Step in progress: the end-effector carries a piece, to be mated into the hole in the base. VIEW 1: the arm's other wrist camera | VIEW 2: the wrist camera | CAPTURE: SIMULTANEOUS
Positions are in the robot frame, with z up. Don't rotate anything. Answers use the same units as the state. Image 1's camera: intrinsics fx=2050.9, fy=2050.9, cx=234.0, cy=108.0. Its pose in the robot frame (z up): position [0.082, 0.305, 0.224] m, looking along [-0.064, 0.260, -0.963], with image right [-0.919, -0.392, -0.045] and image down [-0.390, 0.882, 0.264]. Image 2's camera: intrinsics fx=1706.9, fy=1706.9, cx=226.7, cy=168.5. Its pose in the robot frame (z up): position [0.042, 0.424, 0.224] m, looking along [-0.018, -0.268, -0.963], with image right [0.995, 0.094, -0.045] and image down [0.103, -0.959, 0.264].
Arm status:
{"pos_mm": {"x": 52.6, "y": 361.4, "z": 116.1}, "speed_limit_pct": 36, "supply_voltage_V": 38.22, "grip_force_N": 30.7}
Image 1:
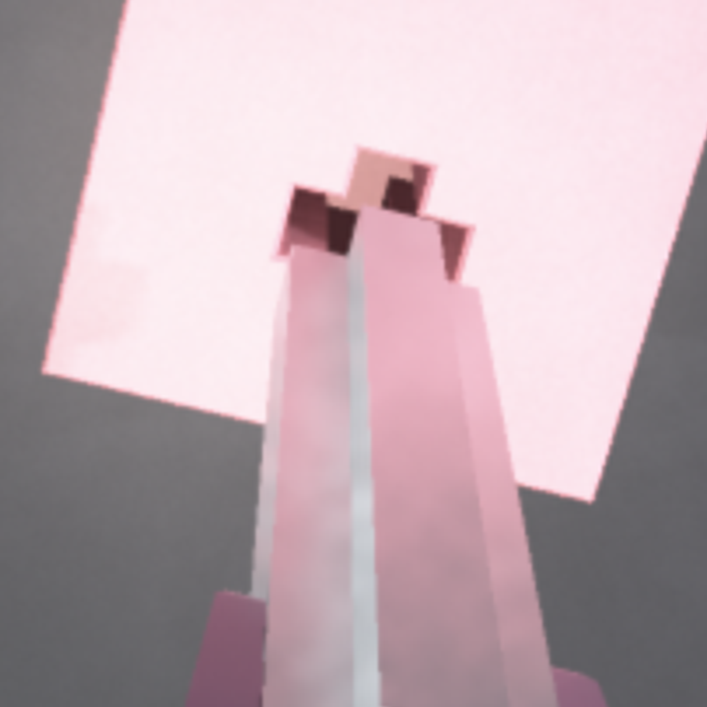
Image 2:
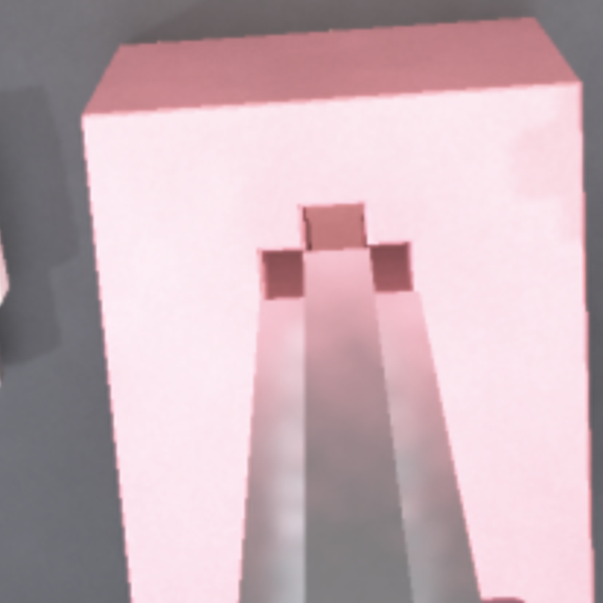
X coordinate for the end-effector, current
52.6 mm
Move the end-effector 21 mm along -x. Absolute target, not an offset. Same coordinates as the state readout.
{"x": 31.6, "y": 361.4, "z": 116.1}
